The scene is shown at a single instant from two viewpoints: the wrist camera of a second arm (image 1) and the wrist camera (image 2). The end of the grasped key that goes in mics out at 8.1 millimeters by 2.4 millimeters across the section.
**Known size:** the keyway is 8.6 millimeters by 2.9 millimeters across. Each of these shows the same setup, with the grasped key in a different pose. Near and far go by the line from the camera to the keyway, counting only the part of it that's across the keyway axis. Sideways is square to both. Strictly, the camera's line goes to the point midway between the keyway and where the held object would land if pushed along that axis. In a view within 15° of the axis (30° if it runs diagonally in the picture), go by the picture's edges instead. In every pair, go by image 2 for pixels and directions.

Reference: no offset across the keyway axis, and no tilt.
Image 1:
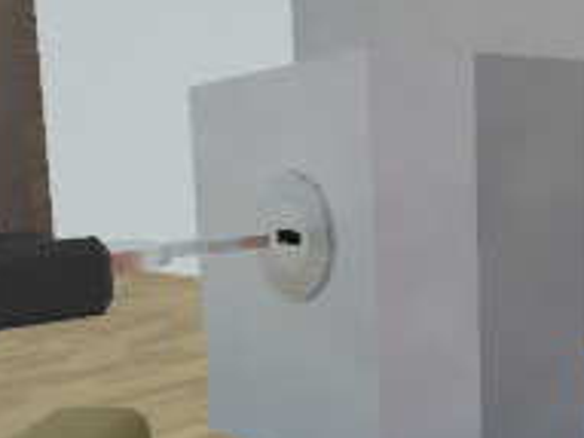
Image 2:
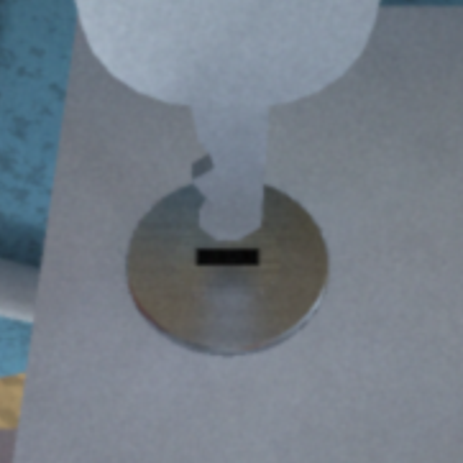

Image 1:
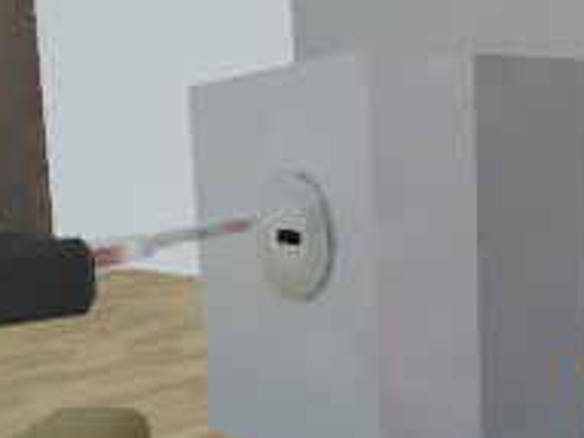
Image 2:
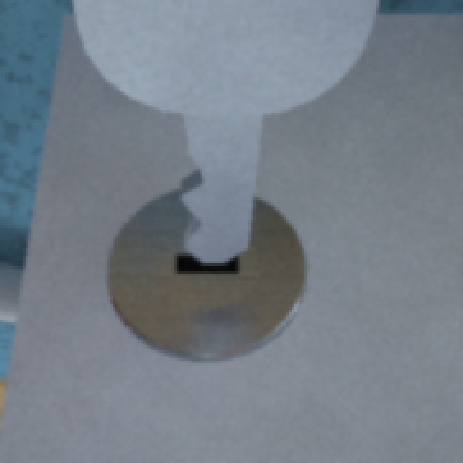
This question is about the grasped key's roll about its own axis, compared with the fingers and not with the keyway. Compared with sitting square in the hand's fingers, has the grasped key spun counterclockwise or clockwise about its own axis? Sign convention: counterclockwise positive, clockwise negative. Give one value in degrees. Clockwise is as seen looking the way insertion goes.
2

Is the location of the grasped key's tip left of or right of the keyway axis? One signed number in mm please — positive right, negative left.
0.8

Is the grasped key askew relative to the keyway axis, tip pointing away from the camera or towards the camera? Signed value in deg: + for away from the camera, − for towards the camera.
-5

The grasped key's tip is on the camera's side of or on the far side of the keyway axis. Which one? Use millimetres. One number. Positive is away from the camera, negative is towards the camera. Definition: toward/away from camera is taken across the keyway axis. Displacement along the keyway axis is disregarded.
-3.7
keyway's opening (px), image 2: (206,264)
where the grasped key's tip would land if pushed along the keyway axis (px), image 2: (214,287)

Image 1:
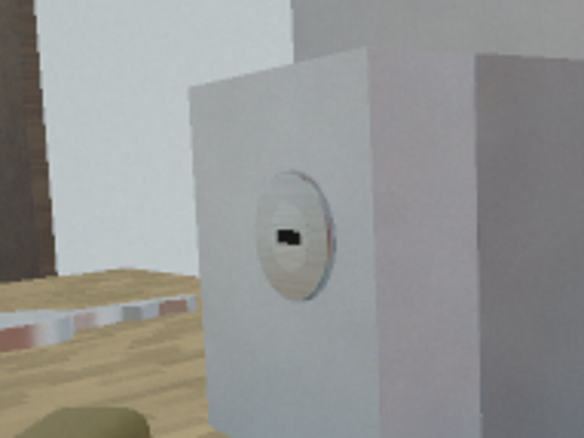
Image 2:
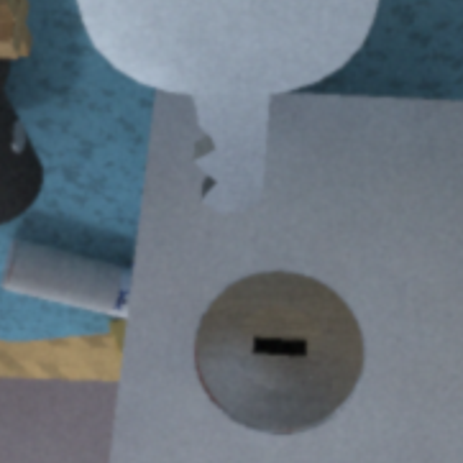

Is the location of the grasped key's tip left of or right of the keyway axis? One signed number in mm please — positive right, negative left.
-8.7

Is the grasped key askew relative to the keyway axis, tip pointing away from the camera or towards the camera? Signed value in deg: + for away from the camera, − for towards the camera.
0

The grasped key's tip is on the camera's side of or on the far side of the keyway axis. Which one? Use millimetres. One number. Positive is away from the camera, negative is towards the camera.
8.9
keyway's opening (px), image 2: (279,346)
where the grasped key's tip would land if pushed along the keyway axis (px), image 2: (230,291)

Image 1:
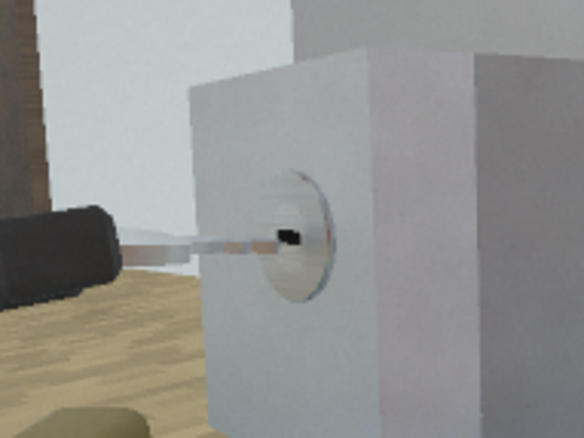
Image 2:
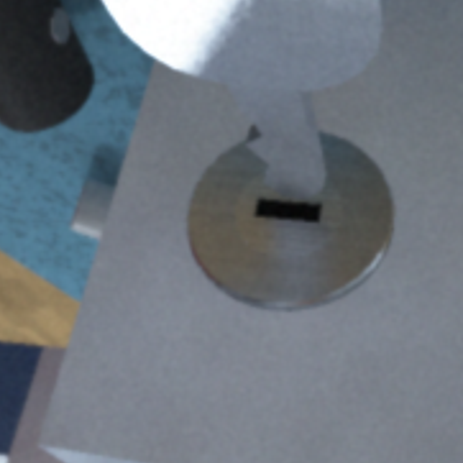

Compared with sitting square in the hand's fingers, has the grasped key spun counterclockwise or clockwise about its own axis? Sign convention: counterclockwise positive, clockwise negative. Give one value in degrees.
-16

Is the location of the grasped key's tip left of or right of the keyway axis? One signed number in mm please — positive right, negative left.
1.2

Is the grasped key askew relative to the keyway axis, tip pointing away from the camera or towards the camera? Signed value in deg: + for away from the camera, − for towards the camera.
5

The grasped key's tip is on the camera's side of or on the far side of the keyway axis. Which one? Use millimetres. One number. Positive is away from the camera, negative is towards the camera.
1.4
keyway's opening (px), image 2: (288,210)
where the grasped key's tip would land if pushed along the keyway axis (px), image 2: (296,200)

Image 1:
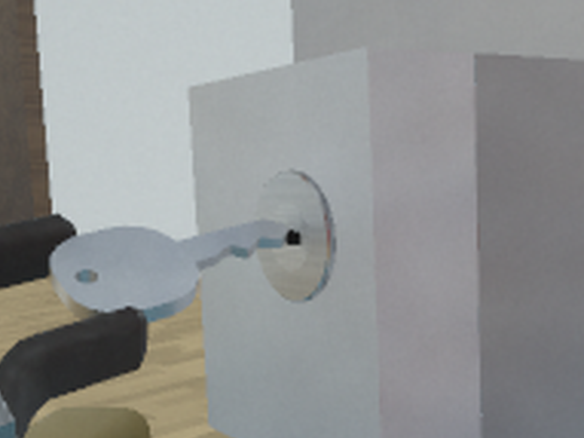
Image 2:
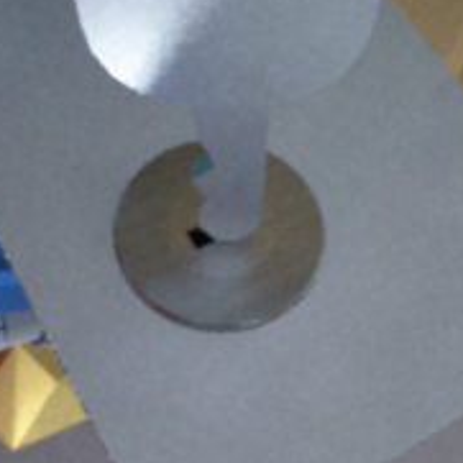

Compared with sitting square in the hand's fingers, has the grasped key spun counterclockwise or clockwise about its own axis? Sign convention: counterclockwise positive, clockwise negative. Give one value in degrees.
0

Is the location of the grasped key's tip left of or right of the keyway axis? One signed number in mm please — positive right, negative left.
1.0

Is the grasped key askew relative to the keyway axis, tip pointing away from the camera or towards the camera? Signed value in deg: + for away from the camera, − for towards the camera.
-6

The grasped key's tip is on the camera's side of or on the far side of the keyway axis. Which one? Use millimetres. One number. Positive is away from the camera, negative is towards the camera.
-1.0
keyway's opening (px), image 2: (220,227)
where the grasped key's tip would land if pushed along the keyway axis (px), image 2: (227,235)

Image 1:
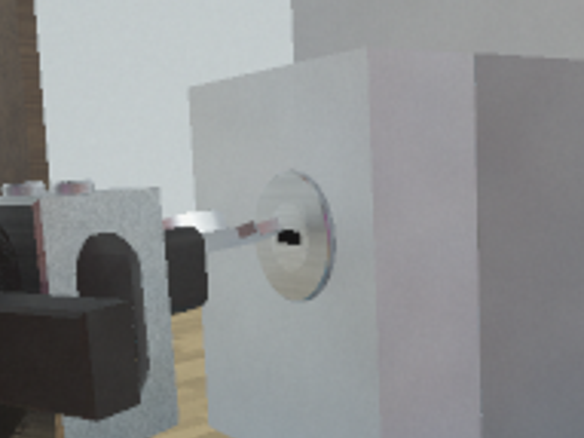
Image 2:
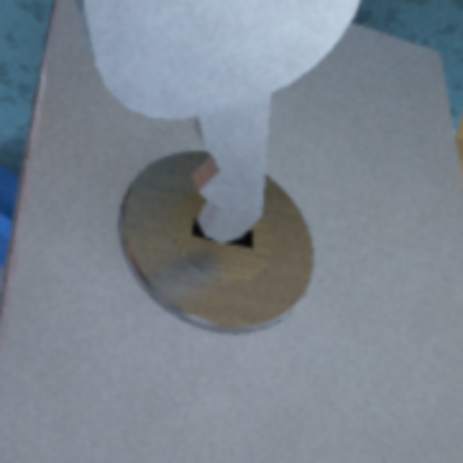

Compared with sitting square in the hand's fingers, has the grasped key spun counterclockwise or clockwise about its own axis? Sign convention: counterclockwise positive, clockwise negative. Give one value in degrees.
23

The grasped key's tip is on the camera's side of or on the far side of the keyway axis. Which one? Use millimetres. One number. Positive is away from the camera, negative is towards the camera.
-2.3
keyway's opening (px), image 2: (223,233)
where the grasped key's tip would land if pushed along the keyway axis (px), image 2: (217,246)
